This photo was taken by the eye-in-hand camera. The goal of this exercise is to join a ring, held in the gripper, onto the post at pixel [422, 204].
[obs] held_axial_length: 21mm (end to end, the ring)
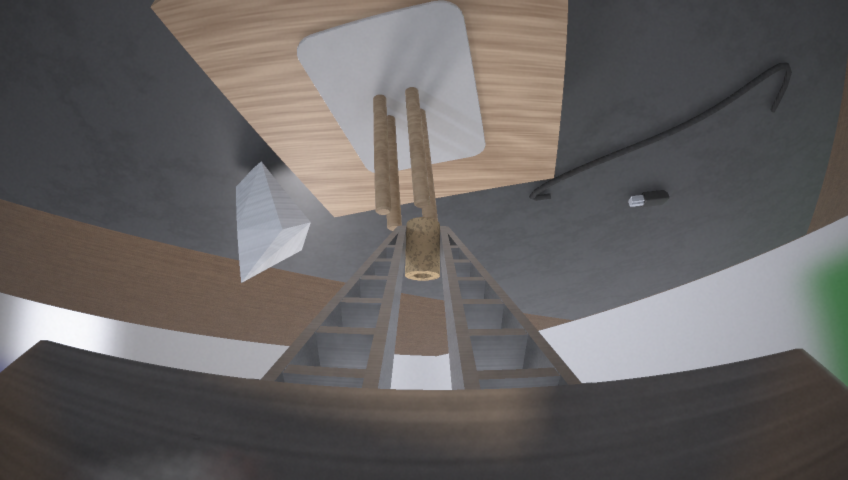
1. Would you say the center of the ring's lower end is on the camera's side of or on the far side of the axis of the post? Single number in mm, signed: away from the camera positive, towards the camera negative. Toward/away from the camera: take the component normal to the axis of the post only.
6.6
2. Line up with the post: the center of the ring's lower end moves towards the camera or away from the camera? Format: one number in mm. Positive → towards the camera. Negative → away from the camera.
6.6
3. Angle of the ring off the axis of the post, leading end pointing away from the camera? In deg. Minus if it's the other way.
-3
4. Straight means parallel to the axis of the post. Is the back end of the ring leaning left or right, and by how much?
Left, 6°
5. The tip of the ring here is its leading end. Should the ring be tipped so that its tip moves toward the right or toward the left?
Its tip should move toward the left.
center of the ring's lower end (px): (423, 223)
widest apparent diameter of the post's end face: 13 px
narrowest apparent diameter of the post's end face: 6 px
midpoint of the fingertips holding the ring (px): (422, 235)
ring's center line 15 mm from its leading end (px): (422, 260)
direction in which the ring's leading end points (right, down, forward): [0.01, -0.93, 0.36]
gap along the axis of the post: 4.7 mm
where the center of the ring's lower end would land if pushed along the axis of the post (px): (422, 213)
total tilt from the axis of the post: 6°
